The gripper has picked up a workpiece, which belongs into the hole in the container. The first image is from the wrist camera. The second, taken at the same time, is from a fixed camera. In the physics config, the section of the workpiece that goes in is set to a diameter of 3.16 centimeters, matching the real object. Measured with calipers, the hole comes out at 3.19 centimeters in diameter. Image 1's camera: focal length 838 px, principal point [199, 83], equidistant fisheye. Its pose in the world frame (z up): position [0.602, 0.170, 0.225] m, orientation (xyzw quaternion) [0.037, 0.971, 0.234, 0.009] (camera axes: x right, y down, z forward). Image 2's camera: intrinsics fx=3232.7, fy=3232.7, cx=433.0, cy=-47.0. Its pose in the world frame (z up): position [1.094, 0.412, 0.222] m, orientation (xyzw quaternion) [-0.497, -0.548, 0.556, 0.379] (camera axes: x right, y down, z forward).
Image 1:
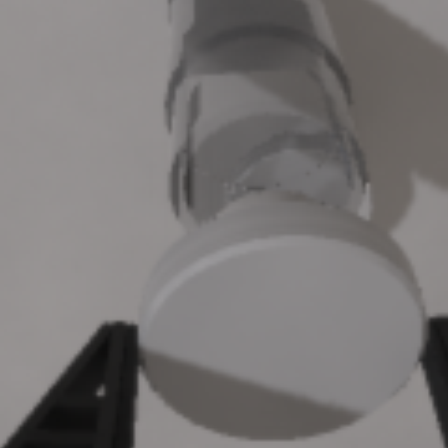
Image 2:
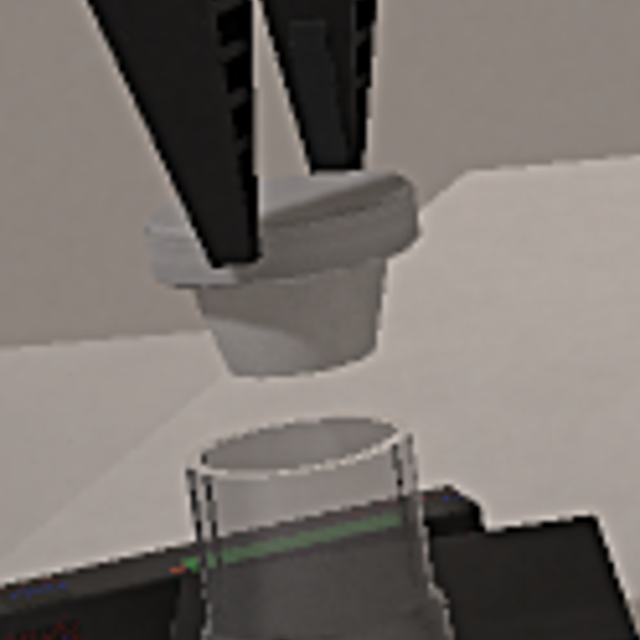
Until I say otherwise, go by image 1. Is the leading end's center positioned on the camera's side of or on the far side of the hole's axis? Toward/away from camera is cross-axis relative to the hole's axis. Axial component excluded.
Far side

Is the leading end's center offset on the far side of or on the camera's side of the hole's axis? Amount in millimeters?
2.8 mm to the far side

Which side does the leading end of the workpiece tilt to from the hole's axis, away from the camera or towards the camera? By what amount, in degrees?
0.0 deg
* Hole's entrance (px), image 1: [268, 187]
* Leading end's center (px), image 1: [272, 246]
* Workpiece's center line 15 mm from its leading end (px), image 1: [279, 303]
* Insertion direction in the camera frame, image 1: [0.00, -0.46, 0.89]
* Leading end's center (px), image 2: [301, 358]
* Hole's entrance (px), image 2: [298, 444]
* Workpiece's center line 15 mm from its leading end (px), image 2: [288, 268]
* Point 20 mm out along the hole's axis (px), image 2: [280, 325]
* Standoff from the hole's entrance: 14.3 mm
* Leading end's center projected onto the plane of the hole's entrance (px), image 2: [314, 443]
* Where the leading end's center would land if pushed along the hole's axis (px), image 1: [267, 199]

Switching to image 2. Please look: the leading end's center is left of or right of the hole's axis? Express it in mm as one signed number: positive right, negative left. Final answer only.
+2.6

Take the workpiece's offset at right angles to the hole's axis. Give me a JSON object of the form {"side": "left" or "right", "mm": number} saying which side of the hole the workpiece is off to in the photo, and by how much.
{"side": "right", "mm": 2.6}

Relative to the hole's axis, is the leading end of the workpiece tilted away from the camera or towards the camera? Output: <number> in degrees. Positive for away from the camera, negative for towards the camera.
0.0
